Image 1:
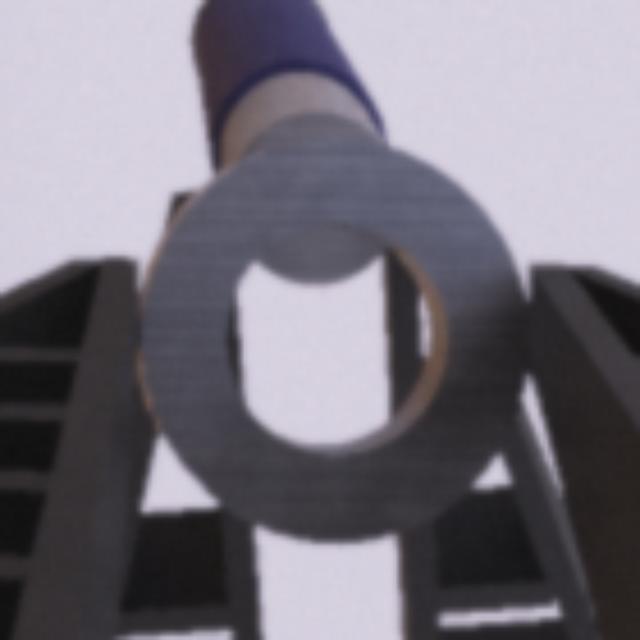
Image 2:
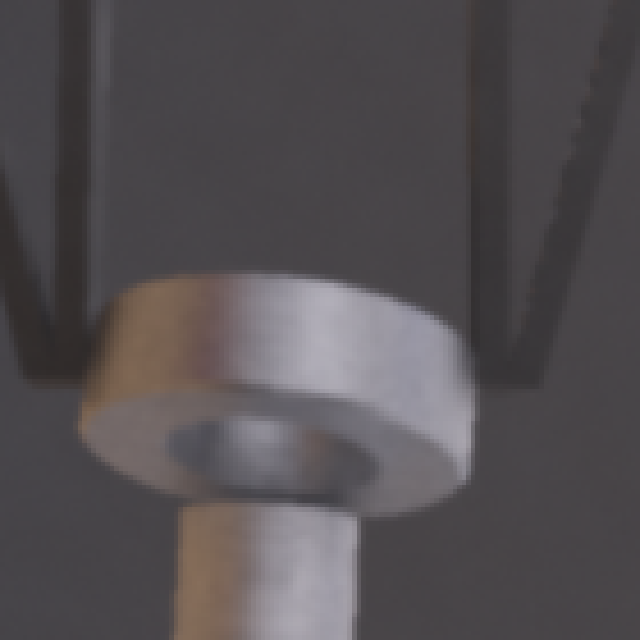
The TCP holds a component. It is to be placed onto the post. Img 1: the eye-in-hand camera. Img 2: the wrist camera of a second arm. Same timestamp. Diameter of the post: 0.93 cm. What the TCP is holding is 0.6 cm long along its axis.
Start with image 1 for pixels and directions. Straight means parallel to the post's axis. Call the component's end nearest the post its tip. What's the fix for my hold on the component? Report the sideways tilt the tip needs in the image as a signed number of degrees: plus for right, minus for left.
3°

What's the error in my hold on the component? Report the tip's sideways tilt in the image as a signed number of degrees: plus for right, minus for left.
-3°

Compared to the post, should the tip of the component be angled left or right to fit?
Right.

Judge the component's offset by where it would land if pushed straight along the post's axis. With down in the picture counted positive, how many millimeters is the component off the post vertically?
7 mm

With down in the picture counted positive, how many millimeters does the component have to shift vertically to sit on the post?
-7 mm

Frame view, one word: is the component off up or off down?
down

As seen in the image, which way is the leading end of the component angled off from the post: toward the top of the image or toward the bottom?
bottom

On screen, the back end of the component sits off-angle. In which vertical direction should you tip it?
Down
